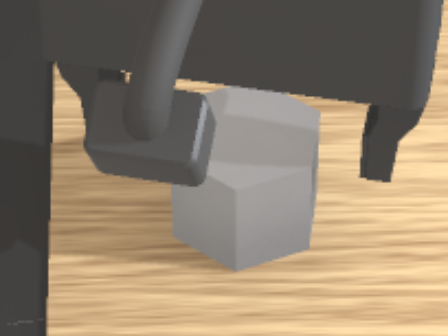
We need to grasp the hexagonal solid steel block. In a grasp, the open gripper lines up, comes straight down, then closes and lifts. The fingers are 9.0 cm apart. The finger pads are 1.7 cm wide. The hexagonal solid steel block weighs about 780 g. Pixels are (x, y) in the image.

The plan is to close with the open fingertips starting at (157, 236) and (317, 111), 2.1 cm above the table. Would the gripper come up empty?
No.
